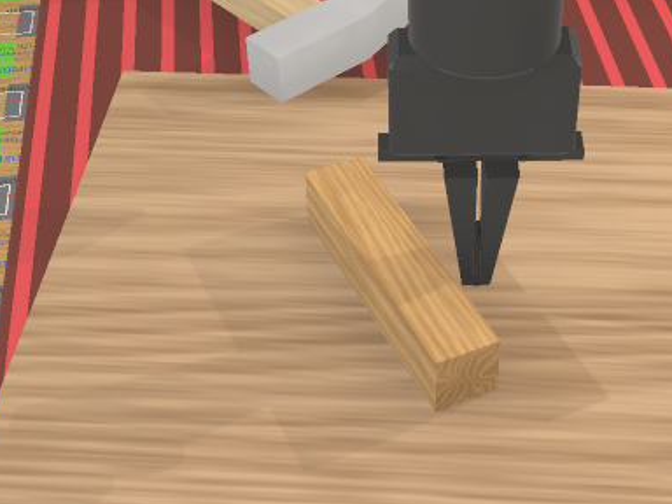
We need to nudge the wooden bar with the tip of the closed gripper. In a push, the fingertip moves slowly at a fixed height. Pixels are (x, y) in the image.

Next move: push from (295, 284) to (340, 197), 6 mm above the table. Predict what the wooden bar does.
It slides, and turns clockwise by about 15° (seen from above).

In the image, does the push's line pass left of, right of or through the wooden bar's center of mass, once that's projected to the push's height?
Left of it

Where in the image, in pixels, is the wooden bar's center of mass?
(396, 275)

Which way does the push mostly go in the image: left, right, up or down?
up
